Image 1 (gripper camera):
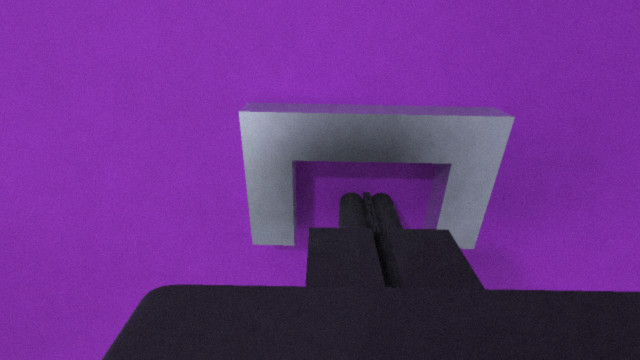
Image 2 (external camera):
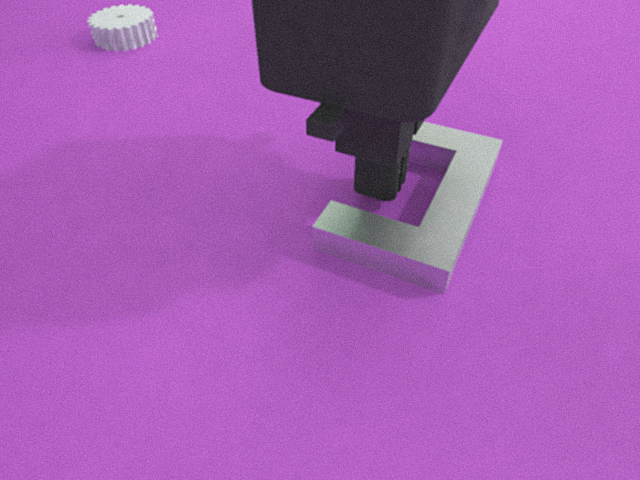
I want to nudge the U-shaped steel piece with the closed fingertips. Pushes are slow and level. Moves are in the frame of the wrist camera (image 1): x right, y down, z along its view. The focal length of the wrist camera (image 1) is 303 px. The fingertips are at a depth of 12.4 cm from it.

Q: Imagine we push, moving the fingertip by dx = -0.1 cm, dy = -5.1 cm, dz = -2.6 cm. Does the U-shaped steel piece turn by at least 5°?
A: No.

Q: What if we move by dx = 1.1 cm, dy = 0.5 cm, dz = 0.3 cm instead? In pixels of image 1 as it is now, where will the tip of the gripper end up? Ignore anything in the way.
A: (390, 223)

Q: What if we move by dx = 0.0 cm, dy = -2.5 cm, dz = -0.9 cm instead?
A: (368, 149)

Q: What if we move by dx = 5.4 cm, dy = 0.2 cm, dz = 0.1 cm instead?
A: (495, 217)

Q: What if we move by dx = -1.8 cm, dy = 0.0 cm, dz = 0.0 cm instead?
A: (321, 212)

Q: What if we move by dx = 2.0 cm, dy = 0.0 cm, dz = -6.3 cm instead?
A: (510, 245)
